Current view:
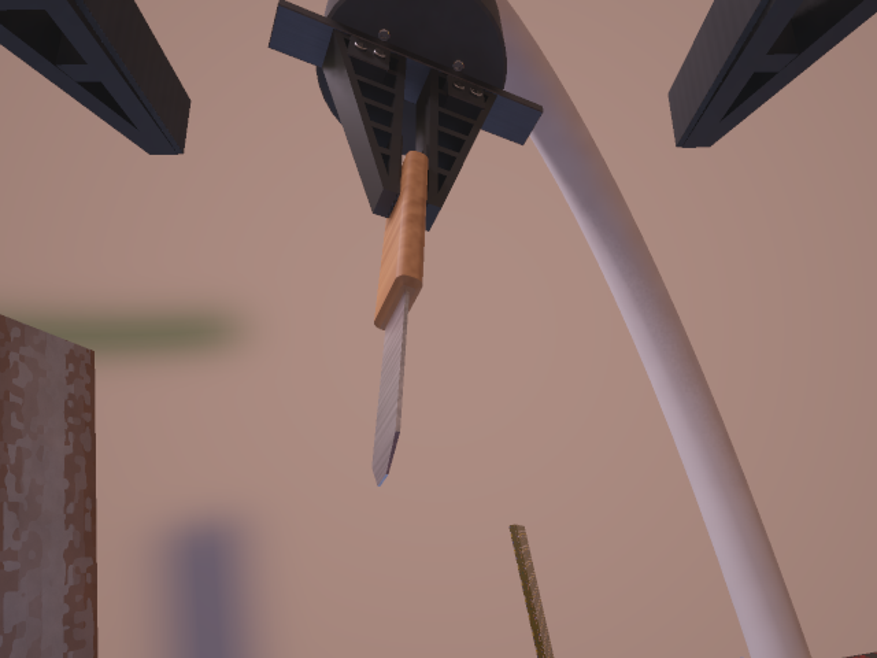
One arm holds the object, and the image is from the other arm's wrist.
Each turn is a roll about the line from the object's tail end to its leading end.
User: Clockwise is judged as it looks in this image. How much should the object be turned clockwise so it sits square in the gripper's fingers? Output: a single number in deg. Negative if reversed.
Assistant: 0
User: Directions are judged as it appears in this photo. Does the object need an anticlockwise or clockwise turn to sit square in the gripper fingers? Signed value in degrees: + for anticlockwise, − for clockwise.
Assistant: 0
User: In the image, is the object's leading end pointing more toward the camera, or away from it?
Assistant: toward
